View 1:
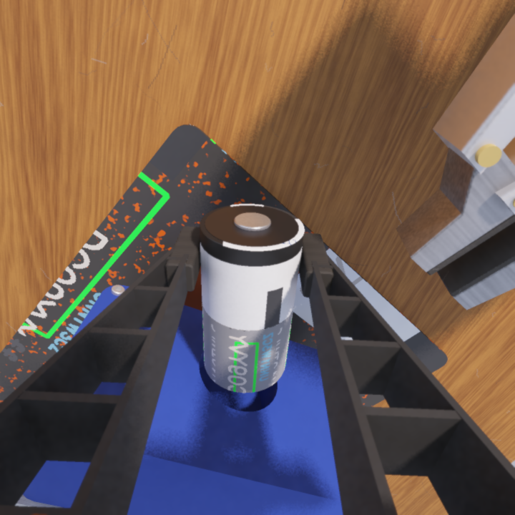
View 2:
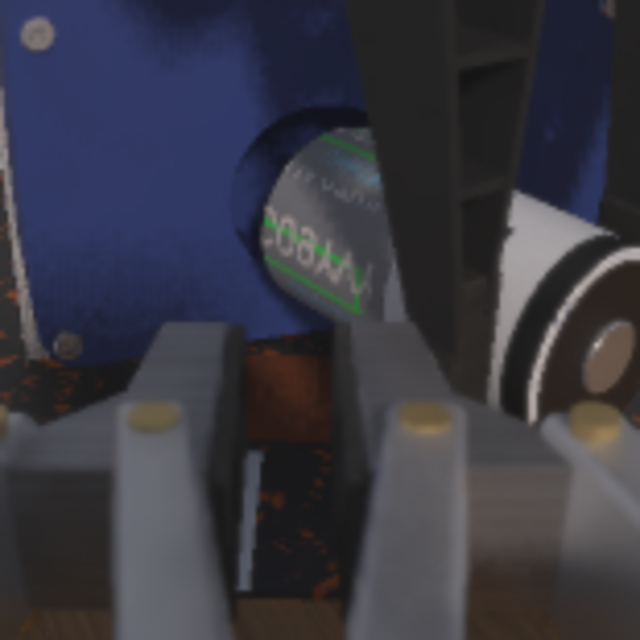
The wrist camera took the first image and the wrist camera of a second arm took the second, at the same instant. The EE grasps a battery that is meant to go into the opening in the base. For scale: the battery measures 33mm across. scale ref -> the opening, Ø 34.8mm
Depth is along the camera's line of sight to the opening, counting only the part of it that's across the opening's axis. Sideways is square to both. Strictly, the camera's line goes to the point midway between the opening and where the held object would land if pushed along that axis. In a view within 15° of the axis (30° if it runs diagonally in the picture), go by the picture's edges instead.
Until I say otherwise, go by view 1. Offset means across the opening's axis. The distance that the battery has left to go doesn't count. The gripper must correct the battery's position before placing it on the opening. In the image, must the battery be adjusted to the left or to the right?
To the right
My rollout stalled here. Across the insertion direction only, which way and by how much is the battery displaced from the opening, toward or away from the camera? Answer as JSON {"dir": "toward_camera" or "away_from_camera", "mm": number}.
{"dir": "away_from_camera", "mm": 1}
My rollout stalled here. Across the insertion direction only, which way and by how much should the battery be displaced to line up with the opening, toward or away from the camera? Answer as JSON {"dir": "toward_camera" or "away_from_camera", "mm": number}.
{"dir": "toward_camera", "mm": 1}
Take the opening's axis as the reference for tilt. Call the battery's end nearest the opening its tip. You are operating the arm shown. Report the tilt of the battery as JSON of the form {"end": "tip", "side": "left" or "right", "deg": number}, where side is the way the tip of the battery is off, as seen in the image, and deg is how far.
{"end": "tip", "side": "right", "deg": 19}
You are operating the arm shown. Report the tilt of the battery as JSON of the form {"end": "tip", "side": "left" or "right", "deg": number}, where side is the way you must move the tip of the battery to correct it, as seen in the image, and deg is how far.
{"end": "tip", "side": "left", "deg": 19}
